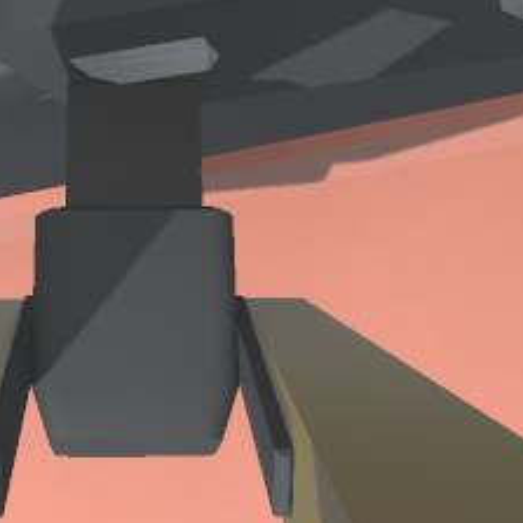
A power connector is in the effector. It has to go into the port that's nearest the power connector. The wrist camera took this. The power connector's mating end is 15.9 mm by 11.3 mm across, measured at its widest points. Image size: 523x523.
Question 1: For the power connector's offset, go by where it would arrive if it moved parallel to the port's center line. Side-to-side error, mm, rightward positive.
-2 mm
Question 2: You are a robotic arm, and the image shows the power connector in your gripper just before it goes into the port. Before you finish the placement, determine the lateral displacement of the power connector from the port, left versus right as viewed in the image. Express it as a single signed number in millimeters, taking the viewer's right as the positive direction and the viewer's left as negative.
-2 mm
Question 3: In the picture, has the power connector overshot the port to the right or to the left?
It has overshot to the left.
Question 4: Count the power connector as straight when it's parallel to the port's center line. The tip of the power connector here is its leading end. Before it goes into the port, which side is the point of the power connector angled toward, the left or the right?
It's angled toward the right.
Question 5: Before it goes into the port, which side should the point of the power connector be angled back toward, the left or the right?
It should be angled back toward the left.
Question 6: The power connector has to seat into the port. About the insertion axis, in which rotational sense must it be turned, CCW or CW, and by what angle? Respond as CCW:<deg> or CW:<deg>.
CCW:20
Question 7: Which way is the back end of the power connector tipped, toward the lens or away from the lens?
Toward the lens
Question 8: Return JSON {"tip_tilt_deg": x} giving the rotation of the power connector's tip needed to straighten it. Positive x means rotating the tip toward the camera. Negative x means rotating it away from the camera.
{"tip_tilt_deg": 9}
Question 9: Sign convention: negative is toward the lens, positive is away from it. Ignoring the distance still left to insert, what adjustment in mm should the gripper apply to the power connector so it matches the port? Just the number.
-5
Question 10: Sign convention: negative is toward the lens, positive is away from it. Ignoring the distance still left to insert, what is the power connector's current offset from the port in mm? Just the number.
5
